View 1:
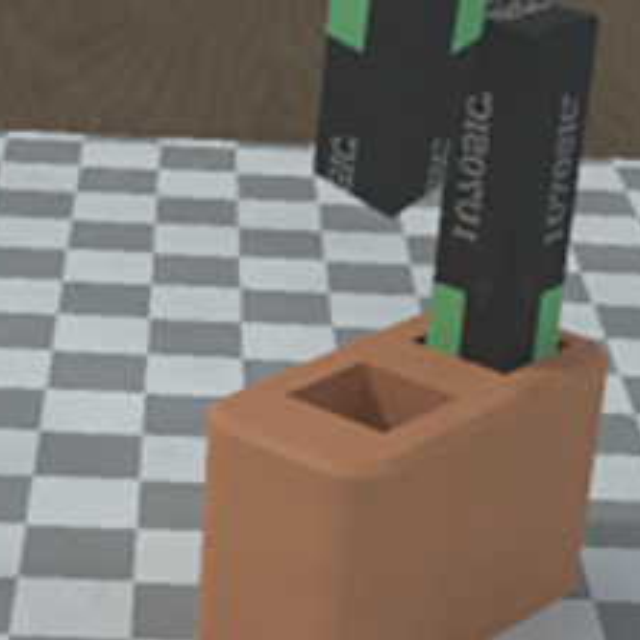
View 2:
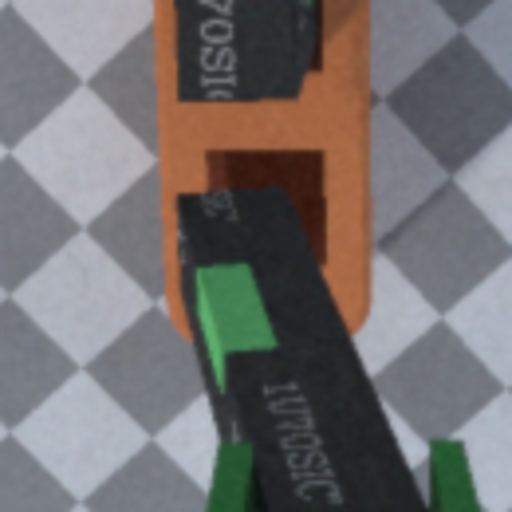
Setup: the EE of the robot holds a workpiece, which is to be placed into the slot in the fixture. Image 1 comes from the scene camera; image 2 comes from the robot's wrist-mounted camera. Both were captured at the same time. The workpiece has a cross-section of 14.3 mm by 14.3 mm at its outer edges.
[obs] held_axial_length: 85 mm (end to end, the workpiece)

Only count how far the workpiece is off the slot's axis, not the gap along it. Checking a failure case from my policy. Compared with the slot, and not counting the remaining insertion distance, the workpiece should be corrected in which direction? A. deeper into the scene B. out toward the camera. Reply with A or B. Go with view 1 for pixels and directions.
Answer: B
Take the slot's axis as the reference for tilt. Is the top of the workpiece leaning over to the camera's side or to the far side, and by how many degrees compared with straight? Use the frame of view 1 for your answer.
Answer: To the camera's side, 18 degrees.
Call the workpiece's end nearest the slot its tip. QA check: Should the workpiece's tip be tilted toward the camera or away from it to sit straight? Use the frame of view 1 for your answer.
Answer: The tip should be tilted 18° toward the camera.
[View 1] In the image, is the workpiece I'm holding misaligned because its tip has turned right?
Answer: No
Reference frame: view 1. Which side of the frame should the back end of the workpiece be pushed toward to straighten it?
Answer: Left
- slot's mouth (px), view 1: x=372, y=396
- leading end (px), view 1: x=384, y=177
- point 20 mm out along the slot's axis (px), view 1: x=384, y=265
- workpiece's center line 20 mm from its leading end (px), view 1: x=401, y=54
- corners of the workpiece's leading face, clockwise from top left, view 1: x=318, y=176, x=377, y=138, x=449, y=179, x=390, y=218
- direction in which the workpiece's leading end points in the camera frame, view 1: [-0.06, 0.65, 0.75]
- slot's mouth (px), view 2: x=266, y=208
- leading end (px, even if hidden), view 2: x=230, y=237
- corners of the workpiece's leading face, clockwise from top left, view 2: x=180, y=196, x=278, y=189, x=279, y=277, x=183, y=285
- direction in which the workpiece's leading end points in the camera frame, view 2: [-0.25, -0.45, 0.86]
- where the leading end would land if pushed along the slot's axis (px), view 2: x=247, y=194
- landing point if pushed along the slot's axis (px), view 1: x=365, y=386
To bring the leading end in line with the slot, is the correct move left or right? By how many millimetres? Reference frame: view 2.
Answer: right, 2.9 mm
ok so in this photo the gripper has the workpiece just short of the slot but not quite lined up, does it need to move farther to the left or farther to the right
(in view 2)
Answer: farther to the right
